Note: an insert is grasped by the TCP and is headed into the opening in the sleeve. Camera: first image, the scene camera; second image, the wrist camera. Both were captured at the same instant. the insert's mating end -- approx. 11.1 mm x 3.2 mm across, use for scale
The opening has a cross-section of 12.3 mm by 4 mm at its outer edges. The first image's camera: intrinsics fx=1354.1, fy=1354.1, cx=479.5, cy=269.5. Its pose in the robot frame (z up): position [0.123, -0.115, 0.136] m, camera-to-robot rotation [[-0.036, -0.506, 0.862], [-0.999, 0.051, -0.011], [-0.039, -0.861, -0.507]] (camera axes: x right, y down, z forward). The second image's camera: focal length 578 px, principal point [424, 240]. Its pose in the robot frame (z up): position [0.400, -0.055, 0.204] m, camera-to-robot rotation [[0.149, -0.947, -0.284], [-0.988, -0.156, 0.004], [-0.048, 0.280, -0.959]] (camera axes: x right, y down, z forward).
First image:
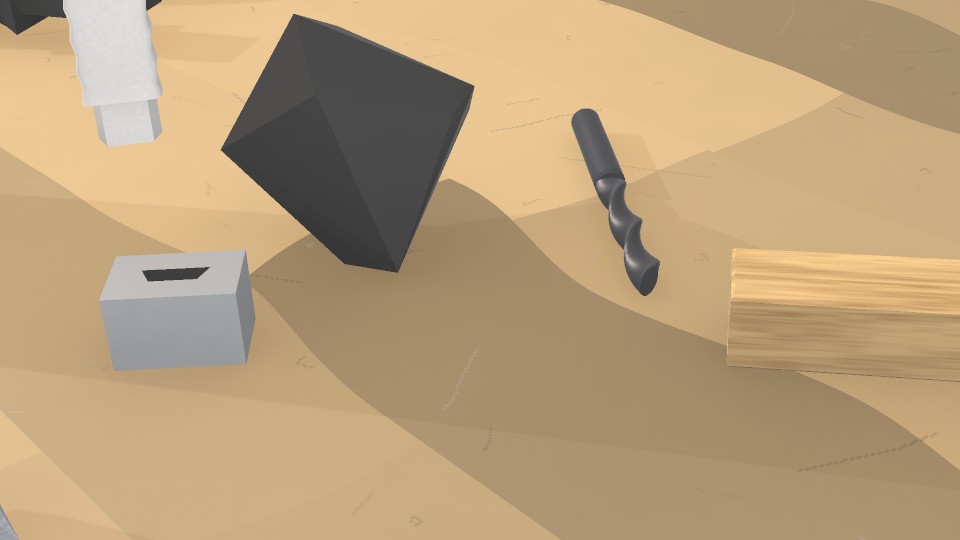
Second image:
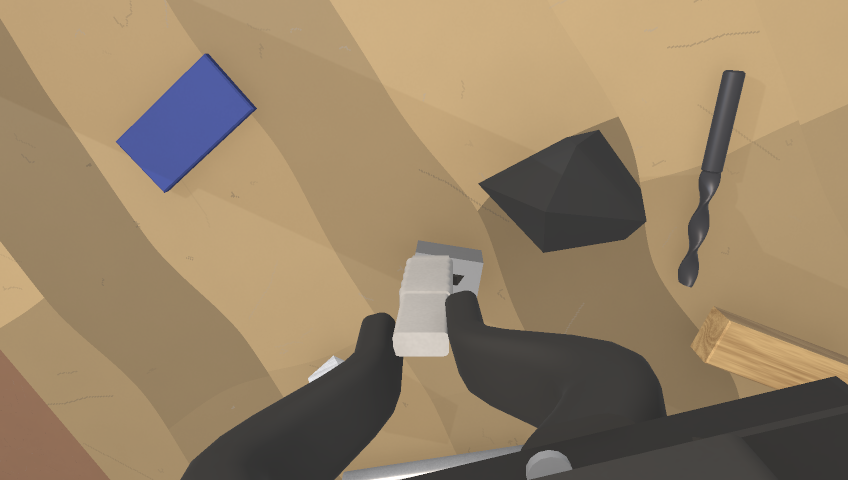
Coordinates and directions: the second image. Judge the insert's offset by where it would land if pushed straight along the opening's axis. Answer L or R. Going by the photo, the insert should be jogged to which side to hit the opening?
R

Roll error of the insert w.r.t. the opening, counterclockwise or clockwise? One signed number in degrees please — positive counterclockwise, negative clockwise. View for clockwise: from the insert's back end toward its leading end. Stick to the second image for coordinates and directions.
+10

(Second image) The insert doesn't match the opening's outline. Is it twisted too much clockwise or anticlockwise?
anticlockwise

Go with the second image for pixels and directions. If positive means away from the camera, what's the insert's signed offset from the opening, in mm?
-13 mm

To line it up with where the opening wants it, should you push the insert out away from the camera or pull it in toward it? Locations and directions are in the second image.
Push out
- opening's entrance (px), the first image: [174, 274]
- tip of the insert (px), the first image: [131, 140]
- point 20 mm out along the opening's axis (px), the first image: [156, 173]
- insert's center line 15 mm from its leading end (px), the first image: [116, 61]
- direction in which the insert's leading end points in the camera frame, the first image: [0.04, 0.86, 0.51]
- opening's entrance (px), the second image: [445, 278]
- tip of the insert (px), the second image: [430, 260]
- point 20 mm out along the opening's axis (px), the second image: [445, 300]
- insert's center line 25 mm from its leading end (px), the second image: [427, 289]
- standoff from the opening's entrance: 21 mm
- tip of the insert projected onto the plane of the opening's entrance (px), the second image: [433, 241]
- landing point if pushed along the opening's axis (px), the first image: [150, 241]

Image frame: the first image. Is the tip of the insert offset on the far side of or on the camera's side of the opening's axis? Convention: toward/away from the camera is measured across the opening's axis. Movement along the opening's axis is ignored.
far side
